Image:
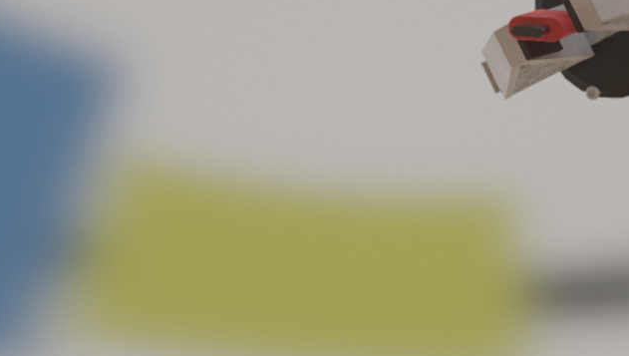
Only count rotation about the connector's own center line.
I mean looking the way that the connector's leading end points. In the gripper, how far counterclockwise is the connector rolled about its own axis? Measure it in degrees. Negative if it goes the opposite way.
31

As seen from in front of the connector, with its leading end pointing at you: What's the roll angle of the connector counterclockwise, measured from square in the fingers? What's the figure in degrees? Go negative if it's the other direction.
-31

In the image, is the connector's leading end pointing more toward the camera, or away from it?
toward

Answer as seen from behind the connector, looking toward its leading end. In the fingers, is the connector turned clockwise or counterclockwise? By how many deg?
counterclockwise, 31°
